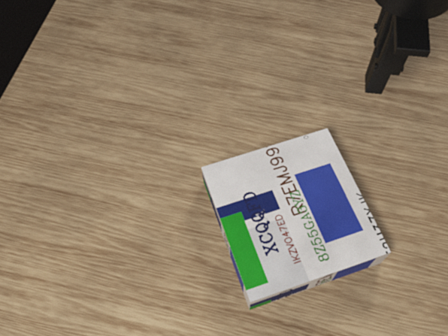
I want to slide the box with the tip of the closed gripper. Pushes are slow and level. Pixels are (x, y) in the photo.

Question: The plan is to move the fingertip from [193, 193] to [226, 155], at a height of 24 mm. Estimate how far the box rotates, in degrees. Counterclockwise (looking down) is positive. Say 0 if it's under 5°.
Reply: -21
